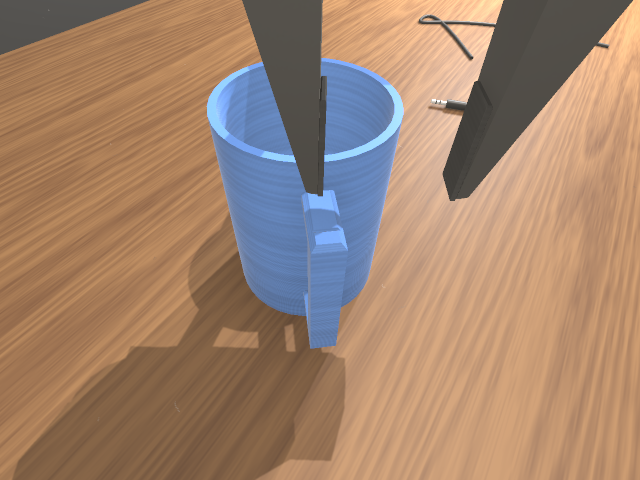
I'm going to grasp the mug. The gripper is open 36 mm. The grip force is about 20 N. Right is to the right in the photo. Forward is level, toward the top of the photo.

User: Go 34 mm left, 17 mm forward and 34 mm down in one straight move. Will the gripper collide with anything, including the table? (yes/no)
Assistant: yes
